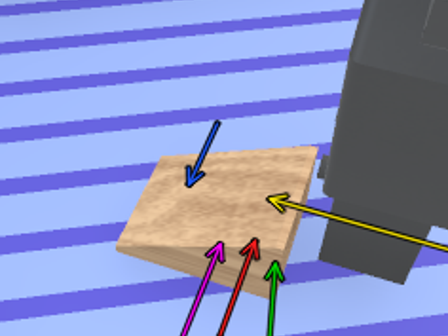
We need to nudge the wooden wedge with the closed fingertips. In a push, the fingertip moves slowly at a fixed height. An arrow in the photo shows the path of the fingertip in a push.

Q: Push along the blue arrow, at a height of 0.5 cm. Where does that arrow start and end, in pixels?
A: From [217, 123] to [189, 184]

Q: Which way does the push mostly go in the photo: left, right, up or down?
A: down

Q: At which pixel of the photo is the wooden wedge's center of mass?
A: [235, 214]

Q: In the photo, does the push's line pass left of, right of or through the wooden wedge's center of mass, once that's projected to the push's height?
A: Left of it

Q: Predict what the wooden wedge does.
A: It slides, and turns counterclockwise by about 15° (seen from above).
